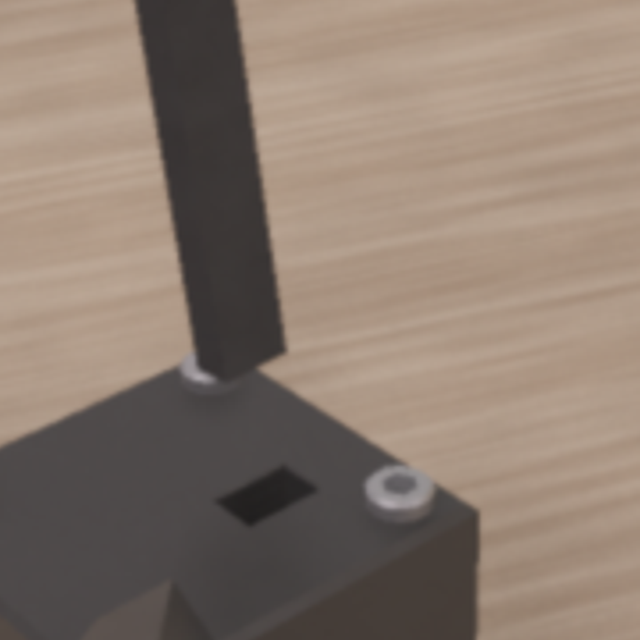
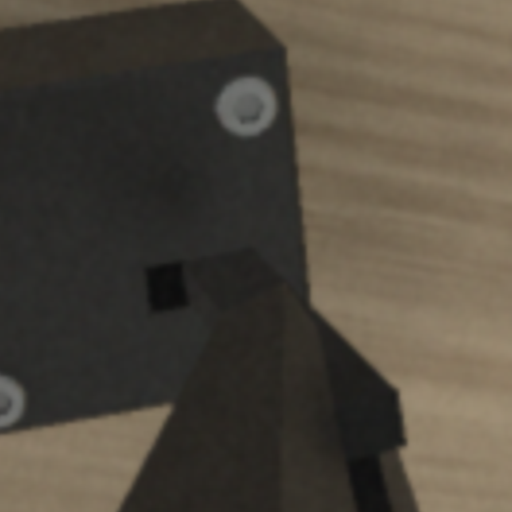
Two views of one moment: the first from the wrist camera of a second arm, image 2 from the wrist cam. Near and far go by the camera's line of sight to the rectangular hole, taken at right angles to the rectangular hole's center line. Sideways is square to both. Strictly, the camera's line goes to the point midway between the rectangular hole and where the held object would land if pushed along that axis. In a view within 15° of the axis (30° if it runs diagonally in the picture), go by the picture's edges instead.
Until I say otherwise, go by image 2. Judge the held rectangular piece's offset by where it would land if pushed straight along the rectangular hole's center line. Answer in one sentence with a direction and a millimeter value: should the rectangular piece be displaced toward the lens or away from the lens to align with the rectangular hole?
It should be displaced 4.5 mm away from the lens.
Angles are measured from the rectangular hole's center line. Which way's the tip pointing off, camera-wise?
Away from the camera.
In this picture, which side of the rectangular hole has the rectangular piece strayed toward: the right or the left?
It has strayed toward the right.
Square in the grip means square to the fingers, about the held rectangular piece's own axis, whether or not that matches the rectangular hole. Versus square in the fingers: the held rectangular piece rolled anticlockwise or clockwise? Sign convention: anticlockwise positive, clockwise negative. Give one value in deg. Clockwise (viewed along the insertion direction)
-24
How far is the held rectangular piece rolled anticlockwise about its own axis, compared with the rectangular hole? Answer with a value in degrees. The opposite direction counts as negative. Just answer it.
2
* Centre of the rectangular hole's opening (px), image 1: (266, 494)
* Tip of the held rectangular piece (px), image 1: (242, 361)
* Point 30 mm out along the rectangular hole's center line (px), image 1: (251, 223)
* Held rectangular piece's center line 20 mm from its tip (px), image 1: (211, 167)
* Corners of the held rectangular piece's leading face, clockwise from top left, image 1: (197, 371), (257, 341), (287, 352), (226, 383)
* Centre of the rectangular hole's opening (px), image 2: (186, 284)
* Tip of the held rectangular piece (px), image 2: (220, 274)
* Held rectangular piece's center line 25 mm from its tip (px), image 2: (269, 332)
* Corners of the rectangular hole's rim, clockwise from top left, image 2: (145, 268), (221, 255), (227, 300), (151, 313)
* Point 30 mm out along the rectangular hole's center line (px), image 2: (242, 395)
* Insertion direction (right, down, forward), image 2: [-0.25, -0.24, 0.94]
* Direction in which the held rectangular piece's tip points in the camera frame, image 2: [-0.23, -0.09, 0.97]
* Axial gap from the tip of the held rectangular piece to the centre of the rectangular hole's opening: 11.9 mm
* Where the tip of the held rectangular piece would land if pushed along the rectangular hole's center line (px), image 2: (199, 237)
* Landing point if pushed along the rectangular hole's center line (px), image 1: (248, 461)
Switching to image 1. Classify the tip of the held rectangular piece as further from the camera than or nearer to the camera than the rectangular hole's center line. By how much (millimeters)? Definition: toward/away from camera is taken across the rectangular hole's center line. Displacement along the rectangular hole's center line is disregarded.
5.6 mm further
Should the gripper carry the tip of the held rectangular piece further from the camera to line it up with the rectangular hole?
No
